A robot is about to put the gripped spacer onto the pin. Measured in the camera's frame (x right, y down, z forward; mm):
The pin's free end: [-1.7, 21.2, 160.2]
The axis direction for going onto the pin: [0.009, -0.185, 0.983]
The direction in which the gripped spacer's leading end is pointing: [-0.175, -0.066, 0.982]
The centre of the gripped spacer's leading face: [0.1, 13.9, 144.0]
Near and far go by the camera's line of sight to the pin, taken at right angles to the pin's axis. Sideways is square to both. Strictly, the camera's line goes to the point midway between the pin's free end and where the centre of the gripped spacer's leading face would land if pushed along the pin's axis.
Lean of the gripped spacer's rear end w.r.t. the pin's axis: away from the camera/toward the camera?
toward

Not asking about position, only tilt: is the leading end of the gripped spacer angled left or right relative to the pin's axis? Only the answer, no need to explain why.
left

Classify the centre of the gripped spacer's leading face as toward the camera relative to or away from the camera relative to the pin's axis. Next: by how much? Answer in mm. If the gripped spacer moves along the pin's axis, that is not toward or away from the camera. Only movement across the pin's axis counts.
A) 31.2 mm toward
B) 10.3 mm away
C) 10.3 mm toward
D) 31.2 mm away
C

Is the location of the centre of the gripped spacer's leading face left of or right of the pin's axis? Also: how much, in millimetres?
right, 1.5 mm
